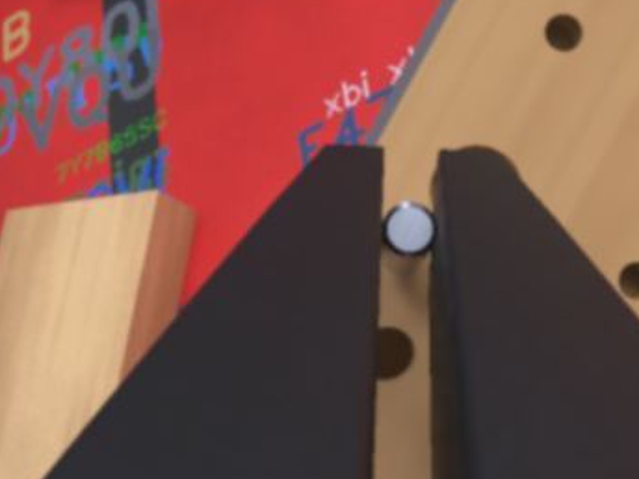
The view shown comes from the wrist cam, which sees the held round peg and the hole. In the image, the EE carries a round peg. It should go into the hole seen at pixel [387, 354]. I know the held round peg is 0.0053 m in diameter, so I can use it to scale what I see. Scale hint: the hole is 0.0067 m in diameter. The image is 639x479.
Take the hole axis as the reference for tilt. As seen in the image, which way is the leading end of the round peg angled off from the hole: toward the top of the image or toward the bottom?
bottom

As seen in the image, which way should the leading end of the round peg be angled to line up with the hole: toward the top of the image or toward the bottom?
top

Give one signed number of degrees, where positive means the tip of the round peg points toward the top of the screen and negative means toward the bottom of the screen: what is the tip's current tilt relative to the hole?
-2

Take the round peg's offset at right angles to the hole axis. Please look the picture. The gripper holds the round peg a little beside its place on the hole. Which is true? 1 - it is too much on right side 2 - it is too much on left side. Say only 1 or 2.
1

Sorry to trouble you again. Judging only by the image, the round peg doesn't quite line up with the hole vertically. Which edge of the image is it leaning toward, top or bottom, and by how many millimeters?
Top, 11.9 mm

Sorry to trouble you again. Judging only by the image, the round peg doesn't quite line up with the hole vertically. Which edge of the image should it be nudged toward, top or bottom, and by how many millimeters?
Bottom, 11.9 mm

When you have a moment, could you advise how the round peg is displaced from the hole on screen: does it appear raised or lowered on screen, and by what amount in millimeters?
Raised, 11.9 mm
